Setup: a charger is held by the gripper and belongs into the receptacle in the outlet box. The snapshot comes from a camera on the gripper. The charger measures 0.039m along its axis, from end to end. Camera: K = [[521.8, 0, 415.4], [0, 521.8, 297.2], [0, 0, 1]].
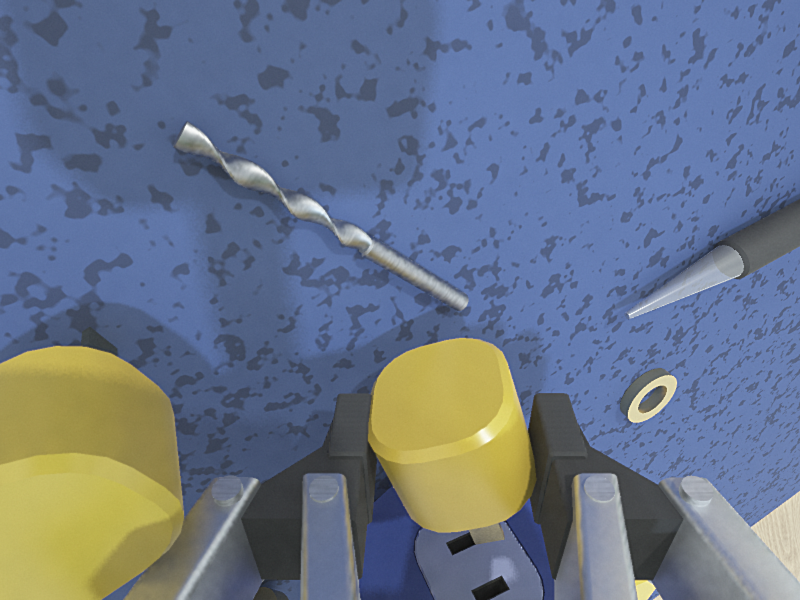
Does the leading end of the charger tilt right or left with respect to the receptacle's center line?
Right

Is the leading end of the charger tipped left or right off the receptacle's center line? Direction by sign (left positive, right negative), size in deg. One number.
-17.8

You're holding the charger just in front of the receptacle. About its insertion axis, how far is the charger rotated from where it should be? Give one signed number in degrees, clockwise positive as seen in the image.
+24.8°

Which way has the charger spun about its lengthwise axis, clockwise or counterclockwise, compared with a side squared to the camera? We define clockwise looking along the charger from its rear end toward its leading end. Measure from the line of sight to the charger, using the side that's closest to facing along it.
Clockwise

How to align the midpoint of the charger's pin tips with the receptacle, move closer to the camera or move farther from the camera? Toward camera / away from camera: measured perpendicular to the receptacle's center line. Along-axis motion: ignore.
Closer

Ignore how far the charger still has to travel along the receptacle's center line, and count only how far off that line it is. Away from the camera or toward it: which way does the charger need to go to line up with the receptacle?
toward

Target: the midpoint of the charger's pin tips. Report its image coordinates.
[487, 512]

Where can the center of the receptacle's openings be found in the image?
[476, 565]

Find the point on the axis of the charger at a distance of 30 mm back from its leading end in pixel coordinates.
[449, 422]

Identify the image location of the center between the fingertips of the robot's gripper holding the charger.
[451, 429]

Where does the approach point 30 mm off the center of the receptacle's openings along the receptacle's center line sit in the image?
[485, 489]

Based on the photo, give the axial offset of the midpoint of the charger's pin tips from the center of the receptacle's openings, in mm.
19.3 mm

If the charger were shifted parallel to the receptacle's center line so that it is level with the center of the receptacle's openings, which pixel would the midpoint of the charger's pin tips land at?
[481, 559]

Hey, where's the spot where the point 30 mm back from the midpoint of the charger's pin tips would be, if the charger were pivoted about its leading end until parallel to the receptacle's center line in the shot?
[498, 419]
